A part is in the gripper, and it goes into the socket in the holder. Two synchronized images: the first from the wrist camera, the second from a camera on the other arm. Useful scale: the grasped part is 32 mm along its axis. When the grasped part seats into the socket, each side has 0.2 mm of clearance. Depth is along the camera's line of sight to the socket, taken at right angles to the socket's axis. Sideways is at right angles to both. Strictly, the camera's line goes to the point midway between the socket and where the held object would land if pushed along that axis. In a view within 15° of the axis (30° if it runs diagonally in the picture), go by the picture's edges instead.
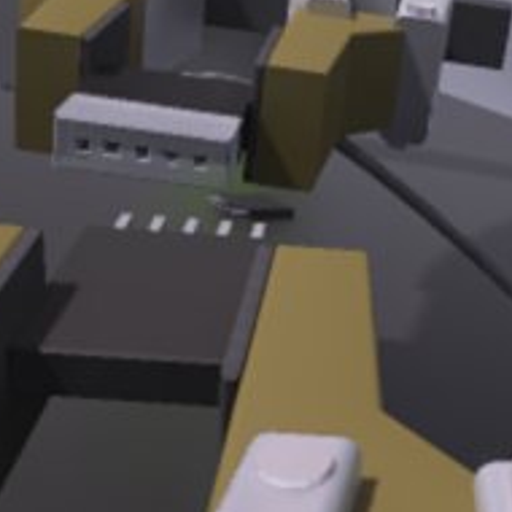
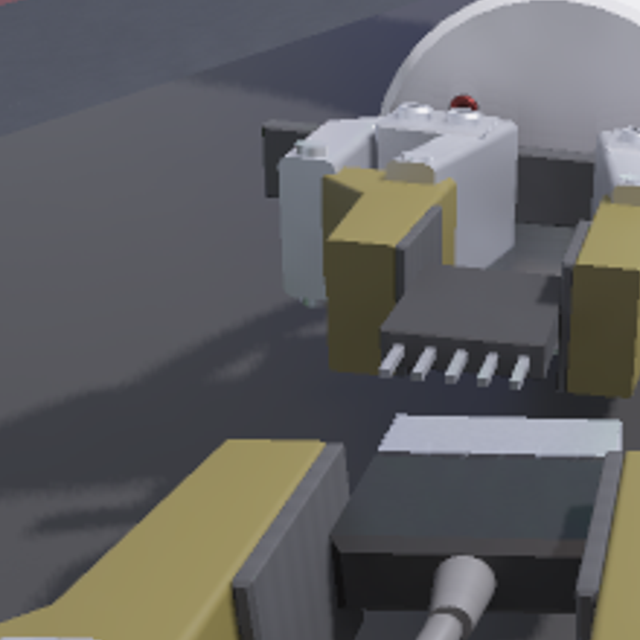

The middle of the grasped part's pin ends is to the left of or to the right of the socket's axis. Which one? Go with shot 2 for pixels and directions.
left
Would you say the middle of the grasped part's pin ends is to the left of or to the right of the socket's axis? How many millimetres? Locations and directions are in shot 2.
left, 8 mm
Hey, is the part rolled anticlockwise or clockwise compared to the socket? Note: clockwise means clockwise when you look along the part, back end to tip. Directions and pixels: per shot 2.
anticlockwise
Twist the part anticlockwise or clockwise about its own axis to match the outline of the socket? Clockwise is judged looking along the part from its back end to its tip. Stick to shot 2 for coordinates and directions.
clockwise
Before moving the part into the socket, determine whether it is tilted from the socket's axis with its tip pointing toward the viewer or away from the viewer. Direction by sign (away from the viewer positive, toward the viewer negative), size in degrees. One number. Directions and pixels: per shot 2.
0
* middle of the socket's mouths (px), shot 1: (141, 153)
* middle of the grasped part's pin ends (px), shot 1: (193, 223)
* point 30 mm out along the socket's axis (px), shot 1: (72, 259)
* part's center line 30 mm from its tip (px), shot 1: (128, 366)
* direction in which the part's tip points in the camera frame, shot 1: [-0.01, -0.38, 0.92]
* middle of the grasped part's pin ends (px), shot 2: (449, 379)
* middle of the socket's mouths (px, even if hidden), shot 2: (512, 448)
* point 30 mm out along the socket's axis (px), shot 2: (551, 337)
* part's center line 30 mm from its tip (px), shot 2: (495, 290)
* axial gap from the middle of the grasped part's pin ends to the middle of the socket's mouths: 17 mm
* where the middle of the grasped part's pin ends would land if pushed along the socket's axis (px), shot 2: (413, 448)
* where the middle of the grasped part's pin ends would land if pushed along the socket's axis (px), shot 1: (219, 167)
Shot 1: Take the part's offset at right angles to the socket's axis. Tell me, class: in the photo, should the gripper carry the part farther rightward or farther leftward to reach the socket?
It should carry it farther leftward.
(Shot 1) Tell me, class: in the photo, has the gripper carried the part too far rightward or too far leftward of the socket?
It has carried it too far rightward.
